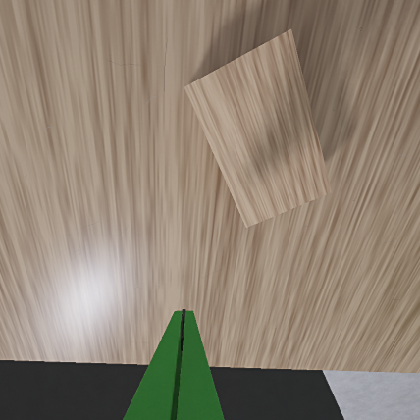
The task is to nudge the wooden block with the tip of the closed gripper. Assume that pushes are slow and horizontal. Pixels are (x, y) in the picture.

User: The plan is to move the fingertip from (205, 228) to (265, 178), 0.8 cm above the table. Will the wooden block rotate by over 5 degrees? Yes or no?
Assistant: Yes
